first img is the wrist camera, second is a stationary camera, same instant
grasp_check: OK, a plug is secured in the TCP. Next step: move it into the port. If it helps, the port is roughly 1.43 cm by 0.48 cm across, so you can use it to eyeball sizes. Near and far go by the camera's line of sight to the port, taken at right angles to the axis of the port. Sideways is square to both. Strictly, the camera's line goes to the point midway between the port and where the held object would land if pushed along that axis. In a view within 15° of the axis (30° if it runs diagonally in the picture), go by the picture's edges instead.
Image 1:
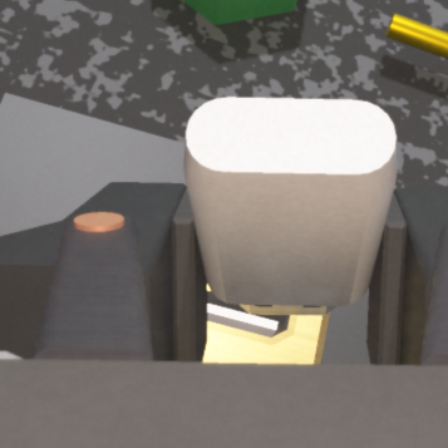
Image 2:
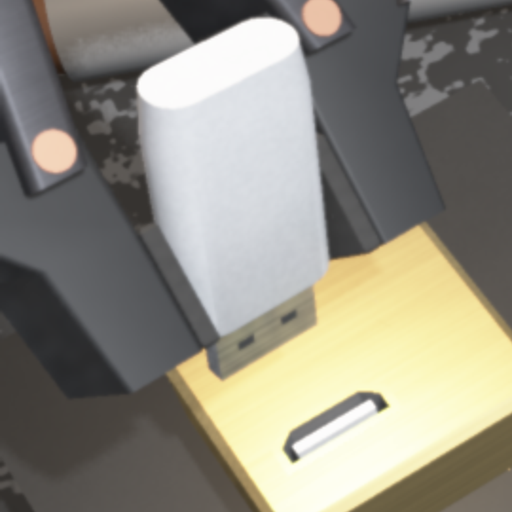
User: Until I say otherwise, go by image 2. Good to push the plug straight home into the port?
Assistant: No. Tilt the plug's top 10° left and 6° to the near side, pivoting on its leading end. Twist it 10° clockwise, as seen from its top. Move the plug 4.5 mm right and 2.6 mm to the near side. Then slide it straight in.
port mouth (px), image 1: (242, 314)
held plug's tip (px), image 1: (288, 299)
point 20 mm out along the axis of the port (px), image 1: (267, 262)
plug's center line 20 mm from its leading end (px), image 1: (289, 240)
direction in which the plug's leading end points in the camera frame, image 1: [-0.03, 0.44, 0.90]
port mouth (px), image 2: (332, 423)
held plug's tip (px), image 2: (259, 344)
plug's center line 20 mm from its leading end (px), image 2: (242, 224)
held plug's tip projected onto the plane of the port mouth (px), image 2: (292, 421)
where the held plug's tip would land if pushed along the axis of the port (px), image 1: (262, 342)
